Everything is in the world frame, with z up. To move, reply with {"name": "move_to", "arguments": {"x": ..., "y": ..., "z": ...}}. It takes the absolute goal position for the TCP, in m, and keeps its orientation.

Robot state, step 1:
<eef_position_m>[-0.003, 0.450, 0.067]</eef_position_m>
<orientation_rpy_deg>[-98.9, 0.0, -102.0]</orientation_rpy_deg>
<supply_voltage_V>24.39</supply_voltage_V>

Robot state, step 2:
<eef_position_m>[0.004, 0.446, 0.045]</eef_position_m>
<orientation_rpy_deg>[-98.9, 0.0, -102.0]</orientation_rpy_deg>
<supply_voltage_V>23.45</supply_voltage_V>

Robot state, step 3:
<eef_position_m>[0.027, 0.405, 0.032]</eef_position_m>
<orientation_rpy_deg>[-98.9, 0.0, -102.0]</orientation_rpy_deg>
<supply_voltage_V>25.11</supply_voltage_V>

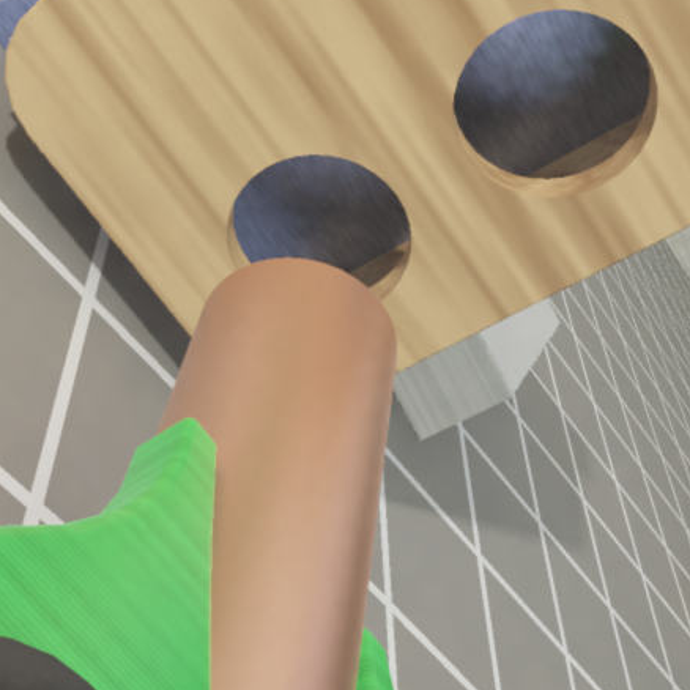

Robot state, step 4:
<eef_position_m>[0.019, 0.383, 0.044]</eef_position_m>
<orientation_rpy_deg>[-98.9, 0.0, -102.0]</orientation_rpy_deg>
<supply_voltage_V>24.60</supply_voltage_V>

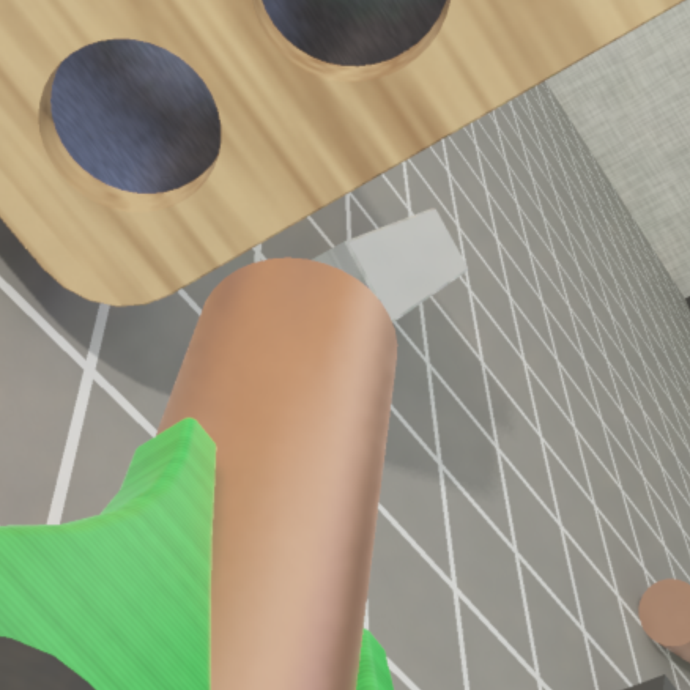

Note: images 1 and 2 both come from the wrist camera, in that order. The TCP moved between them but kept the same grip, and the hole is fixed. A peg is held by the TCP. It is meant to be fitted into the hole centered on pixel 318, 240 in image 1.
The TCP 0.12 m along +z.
{"name": "move_to", "arguments": {"x": 0.019, "y": 0.383, "z": 0.164}}

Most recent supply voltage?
24.60 V

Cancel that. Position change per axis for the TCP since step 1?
[0.022, -0.067, -0.023]
